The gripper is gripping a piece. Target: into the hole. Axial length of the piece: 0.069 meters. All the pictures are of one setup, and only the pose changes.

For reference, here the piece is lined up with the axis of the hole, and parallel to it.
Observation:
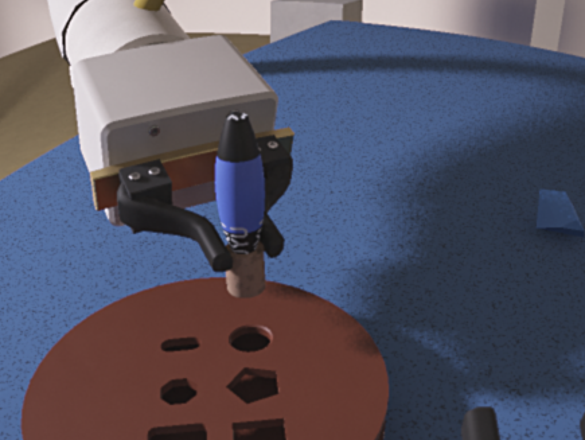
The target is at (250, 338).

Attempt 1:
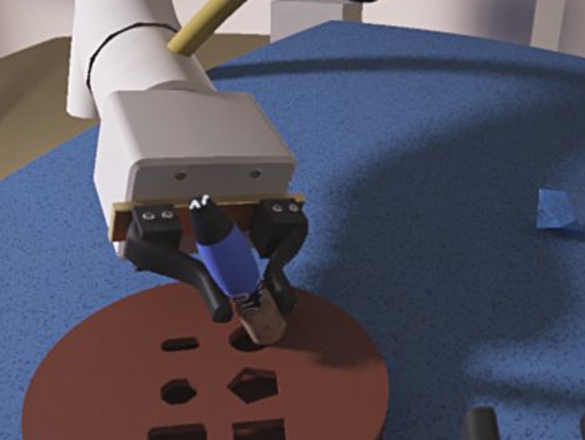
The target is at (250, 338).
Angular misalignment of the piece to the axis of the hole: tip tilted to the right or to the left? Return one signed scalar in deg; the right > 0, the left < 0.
+19
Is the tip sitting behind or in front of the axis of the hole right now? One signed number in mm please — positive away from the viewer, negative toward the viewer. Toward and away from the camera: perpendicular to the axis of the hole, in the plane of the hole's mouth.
+0.3
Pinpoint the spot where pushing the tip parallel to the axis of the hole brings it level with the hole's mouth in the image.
(269, 336)
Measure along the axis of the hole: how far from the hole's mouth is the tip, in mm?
2.6 mm

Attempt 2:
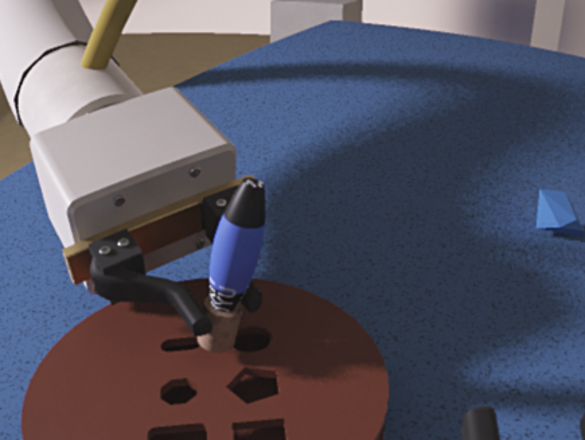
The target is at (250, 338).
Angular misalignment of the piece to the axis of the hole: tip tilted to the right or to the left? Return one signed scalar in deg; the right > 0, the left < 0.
-16
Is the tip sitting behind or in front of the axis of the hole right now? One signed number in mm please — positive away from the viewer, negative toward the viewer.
-7.1
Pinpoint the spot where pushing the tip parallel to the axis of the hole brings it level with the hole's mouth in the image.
(217, 352)
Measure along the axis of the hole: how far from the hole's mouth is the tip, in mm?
5.7 mm

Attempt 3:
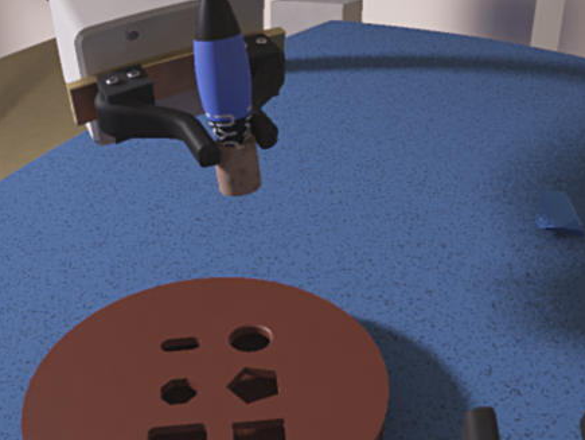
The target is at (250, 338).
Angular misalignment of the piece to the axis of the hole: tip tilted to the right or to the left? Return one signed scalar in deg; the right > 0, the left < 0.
+5
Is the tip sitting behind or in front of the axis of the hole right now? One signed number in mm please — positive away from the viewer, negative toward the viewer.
-0.1
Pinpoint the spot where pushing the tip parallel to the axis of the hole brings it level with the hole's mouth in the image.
(251, 338)
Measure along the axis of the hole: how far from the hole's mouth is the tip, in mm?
67.3 mm

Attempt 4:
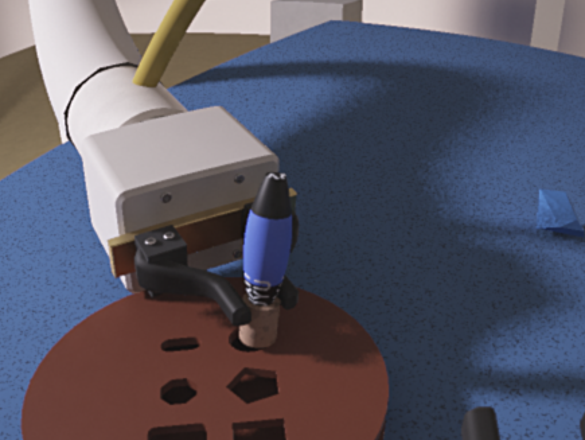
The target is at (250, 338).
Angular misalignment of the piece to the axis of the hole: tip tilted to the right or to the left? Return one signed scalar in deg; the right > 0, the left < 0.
-8
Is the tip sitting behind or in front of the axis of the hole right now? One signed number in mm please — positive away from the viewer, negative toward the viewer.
-3.4
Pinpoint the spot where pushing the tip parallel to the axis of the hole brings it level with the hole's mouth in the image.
(257, 342)
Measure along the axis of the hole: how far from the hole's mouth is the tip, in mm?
2.4 mm

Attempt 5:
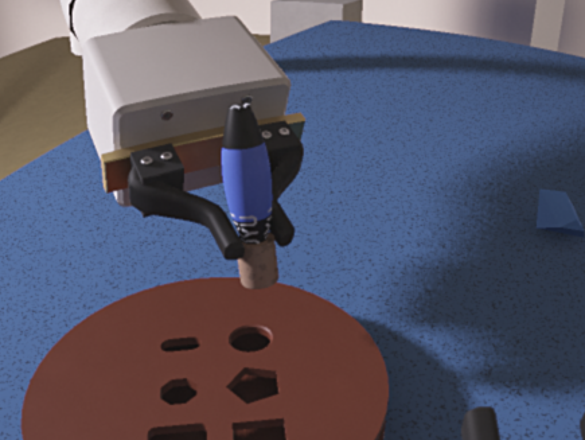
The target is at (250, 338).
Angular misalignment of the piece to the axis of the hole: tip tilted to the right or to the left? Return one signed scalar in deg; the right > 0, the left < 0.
+4
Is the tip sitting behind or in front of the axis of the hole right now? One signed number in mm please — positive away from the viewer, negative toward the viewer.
+2.0
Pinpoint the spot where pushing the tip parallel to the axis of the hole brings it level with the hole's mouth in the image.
(263, 333)
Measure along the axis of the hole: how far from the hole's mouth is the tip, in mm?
26.4 mm

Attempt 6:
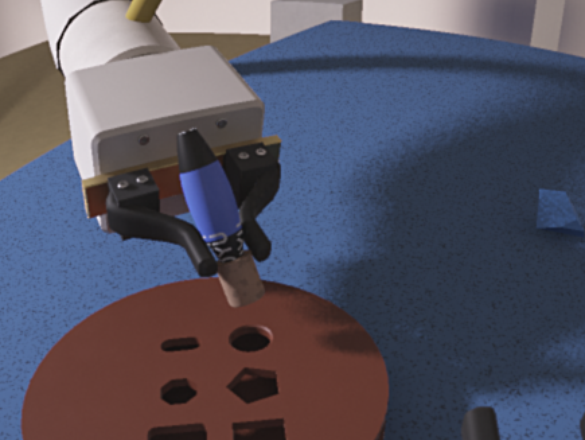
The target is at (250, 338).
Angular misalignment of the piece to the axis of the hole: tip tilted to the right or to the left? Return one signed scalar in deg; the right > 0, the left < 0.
+16
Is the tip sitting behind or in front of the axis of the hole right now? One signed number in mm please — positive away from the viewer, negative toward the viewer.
-0.3
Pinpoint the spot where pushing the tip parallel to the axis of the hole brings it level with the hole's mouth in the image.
(250, 338)
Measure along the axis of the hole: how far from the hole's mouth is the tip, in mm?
19.8 mm

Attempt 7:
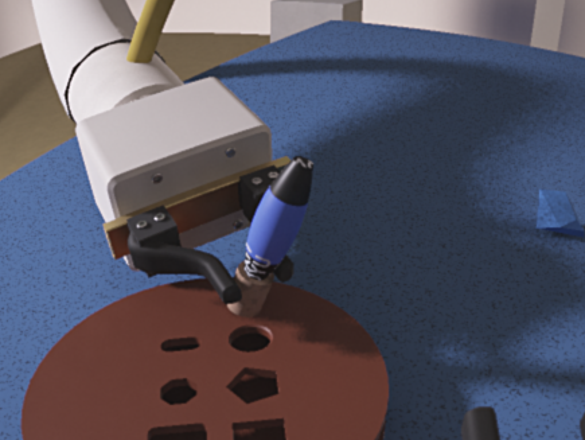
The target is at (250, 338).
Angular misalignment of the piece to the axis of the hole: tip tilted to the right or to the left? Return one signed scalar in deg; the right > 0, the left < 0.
-20
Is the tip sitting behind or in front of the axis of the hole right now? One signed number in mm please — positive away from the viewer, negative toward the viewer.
+6.6
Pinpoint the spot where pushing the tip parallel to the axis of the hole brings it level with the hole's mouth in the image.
(244, 328)
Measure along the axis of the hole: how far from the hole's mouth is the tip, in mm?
12.2 mm
